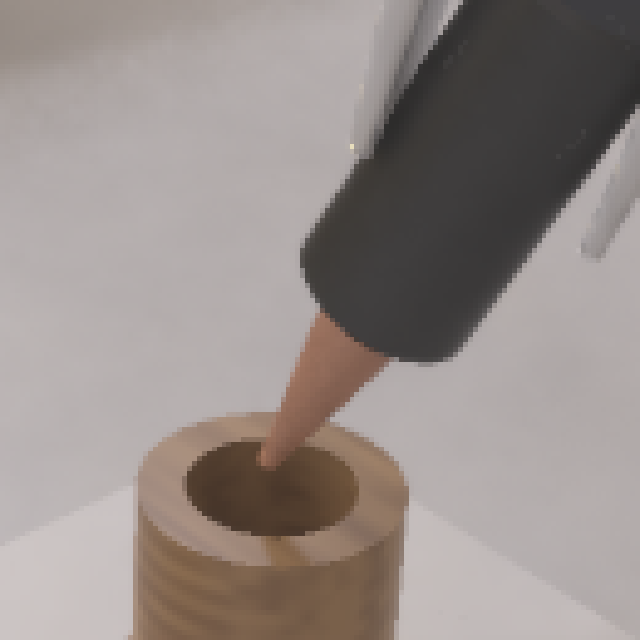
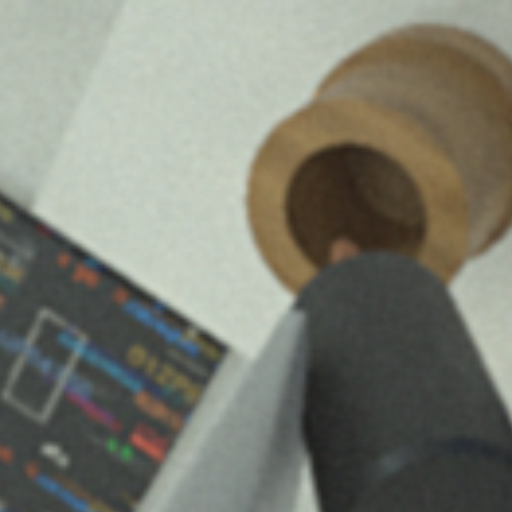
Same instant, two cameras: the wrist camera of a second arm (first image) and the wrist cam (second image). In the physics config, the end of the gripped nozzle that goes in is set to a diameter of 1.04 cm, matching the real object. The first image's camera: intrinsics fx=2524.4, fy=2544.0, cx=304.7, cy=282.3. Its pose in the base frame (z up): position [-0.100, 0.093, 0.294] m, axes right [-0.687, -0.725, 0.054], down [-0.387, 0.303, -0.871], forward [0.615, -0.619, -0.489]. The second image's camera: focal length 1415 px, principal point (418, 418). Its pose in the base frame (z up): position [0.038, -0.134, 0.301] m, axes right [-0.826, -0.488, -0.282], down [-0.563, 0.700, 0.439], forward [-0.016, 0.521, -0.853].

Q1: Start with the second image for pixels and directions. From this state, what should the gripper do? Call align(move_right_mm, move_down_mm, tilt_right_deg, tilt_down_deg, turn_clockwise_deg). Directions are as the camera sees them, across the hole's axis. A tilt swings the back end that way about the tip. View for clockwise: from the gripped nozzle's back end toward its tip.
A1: align(0.0, -2.4, -26, -1, 0)
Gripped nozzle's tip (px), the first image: (267, 462)
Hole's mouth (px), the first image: (272, 486)
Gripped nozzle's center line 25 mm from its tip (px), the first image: (385, 291)
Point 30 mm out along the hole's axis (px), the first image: (286, 228)
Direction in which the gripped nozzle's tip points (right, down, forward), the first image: [-0.46, 0.69, 0.55]
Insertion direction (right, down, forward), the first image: [-0.05, 0.87, 0.49]
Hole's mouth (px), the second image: (354, 216)
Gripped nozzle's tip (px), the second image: (343, 247)
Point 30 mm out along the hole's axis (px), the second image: (259, 309)
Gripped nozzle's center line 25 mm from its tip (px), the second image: (373, 336)
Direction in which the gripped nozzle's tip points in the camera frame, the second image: [-0.17, -0.47, 0.87]
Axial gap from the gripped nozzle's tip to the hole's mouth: 4 mm
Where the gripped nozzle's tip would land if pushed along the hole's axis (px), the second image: (355, 235)
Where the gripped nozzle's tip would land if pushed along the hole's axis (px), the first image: (265, 498)
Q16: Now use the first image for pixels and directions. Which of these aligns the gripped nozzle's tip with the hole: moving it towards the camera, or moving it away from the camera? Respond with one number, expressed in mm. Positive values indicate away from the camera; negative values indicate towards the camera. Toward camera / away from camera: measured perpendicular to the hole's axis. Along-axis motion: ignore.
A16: 2
